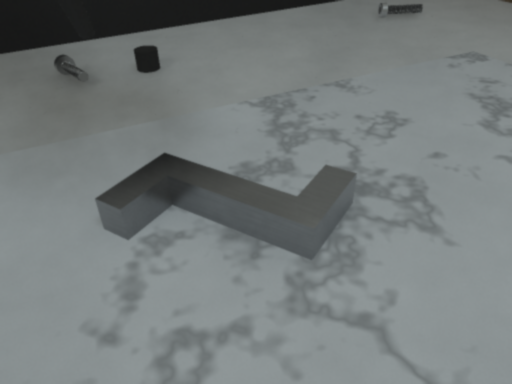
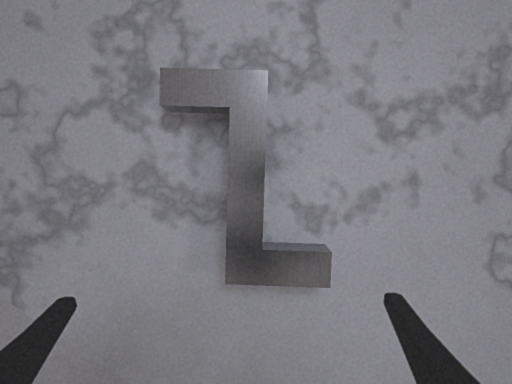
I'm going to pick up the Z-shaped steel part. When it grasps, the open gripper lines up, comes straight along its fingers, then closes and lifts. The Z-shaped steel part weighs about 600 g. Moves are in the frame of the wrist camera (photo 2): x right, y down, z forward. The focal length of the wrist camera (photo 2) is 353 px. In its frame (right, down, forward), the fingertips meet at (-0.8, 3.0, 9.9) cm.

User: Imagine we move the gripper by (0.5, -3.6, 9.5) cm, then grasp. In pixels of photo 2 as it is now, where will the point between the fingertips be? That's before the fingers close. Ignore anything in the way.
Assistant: (251, 181)

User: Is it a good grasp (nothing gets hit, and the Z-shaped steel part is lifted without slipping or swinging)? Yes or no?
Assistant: Yes

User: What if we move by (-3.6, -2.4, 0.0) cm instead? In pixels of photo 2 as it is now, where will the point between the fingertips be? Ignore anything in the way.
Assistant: (98, 215)

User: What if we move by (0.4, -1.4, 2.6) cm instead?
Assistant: (244, 237)

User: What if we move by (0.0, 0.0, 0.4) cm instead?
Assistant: (229, 295)

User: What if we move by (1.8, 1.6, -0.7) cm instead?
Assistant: (294, 369)

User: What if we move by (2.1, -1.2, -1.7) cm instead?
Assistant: (313, 269)

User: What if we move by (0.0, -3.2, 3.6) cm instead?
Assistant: (236, 188)
